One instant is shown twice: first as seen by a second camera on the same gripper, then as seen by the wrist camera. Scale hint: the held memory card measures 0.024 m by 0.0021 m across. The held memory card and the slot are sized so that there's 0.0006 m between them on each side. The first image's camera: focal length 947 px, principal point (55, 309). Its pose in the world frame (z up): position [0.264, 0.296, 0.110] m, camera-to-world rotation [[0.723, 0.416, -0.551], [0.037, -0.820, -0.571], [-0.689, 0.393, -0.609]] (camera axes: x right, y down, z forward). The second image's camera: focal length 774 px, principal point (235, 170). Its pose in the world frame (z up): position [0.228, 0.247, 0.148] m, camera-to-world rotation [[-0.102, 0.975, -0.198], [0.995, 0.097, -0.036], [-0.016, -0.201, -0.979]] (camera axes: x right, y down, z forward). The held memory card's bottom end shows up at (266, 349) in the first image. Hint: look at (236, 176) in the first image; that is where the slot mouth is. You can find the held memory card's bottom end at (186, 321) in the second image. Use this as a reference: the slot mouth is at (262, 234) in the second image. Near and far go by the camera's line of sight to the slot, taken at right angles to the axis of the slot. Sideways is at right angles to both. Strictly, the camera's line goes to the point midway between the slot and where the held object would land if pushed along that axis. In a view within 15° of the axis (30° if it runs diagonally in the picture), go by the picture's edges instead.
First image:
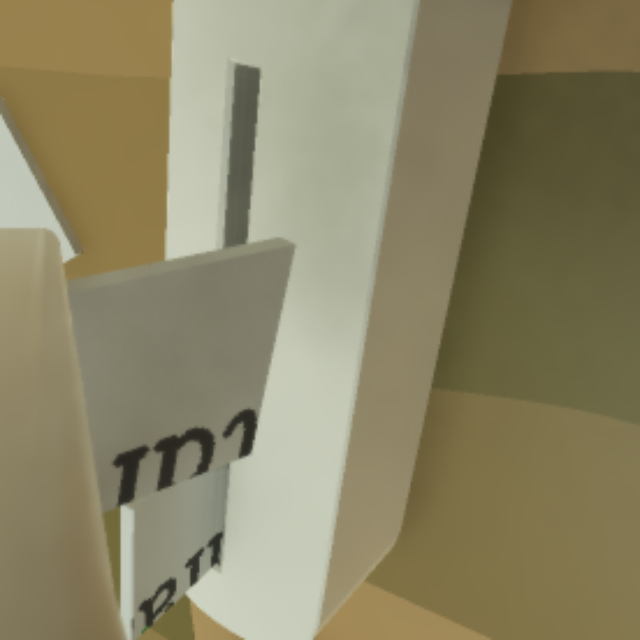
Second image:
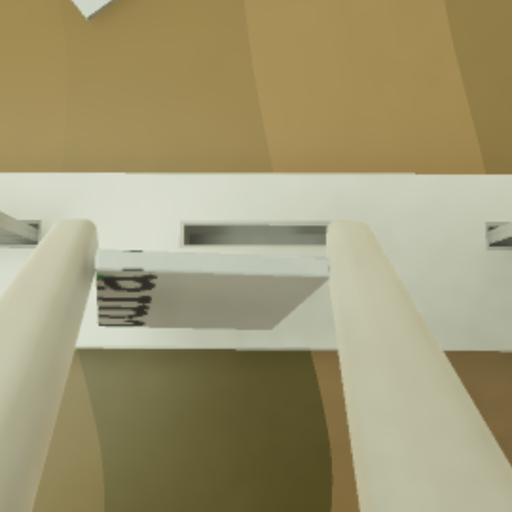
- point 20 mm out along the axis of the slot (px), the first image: (123, 237)
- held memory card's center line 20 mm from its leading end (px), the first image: (117, 395)
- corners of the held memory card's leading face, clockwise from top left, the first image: (280, 236), (297, 243), (252, 453), (238, 444)
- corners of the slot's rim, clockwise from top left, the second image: (183, 224), (341, 224), (341, 245), (183, 244)
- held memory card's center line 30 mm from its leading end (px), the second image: (213, 267)
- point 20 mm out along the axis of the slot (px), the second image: (265, 217)
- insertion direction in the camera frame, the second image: [0.02, 0.20, 0.98]
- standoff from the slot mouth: 13.6 mm
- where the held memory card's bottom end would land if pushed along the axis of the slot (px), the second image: (192, 321)
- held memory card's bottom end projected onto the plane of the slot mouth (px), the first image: (333, 298)
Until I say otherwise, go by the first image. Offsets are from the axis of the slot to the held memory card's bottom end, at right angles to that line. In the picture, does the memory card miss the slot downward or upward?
It misses downward in the picture.
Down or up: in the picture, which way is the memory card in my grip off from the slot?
down
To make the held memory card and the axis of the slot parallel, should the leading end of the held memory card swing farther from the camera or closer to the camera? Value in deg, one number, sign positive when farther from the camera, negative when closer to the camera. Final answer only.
0.1
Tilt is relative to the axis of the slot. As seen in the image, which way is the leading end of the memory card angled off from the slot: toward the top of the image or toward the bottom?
bottom
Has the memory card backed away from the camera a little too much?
No
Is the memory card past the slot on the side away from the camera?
No
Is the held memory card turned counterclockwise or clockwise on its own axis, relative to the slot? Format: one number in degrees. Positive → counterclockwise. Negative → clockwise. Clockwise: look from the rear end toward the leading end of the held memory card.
0.0
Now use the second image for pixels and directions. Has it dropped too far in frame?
Yes
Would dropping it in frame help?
No
